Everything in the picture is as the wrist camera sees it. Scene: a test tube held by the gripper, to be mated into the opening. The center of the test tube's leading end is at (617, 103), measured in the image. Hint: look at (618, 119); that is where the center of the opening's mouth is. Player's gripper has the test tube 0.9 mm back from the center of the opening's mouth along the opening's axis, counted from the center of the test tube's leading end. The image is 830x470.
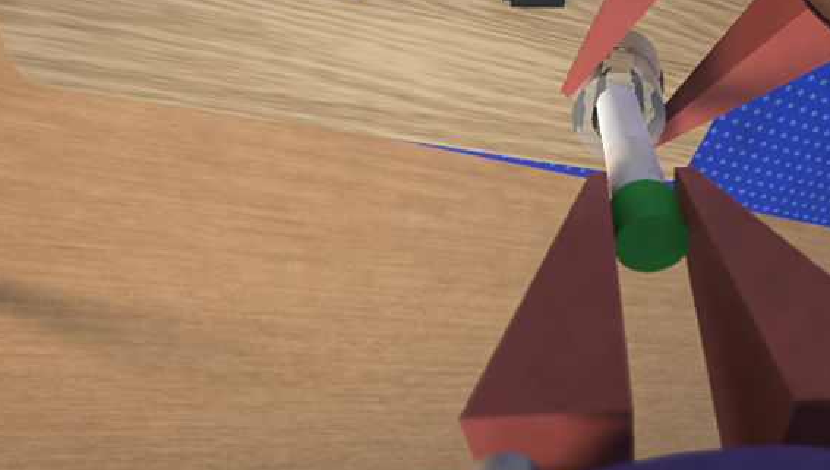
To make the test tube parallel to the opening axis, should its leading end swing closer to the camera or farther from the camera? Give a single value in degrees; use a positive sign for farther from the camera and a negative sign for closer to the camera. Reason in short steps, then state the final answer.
If it were straight, the test tube would be seen about 21° from end-on
It's seen about 26° from end-on
Its back end leans 26 - 21 = 5° farther from the camera, so its leading end points closer to the camera
Final answer: +5

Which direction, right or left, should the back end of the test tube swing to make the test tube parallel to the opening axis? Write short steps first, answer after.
Leading end at (617, 103)
50 mm back along its center line: (644, 215)
If it were straight, that would be at (613, 198)
The difference has a component of 32.0 px right
At about 5.24 px/mm, that's 32.0 / 5.24 = 6.1 mm
Its back end leans asin(6.1 / 50) = 7° that way, so its leading end points left
Final answer: left

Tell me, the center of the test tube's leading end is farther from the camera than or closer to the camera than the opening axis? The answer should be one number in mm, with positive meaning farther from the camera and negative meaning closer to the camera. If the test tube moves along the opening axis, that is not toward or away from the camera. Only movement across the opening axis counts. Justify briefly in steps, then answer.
Leading end at (617, 103), opening at (618, 119)
Gap along the axis ≈ 0.9 mm
Pushed straight in, it lands at (617, 102)
Its miss has a component of 16.4 px closer to the camera
Scale that way ≈ 3.4 px/mm
Offset = 16.4 / 3.4 = 4.8 mm
Final answer: -4.8

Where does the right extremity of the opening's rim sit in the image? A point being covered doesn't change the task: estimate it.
(645, 119)

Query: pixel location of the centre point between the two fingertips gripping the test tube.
(640, 181)

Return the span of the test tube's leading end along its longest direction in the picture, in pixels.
38 px

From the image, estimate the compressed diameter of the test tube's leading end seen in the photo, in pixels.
34 px

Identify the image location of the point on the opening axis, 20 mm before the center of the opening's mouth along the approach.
(617, 150)

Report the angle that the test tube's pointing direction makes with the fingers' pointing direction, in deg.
2°

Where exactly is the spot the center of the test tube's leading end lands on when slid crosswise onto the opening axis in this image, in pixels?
(618, 120)
